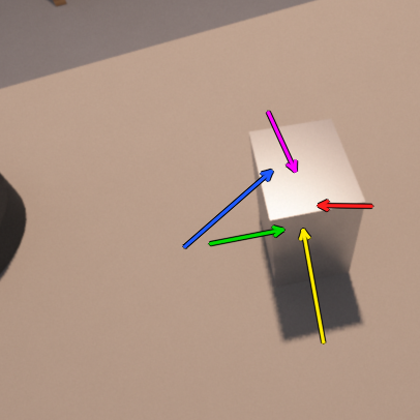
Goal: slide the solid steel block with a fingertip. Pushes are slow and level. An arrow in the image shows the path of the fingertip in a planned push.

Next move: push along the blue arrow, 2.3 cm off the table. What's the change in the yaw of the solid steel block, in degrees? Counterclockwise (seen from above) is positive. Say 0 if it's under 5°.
-34
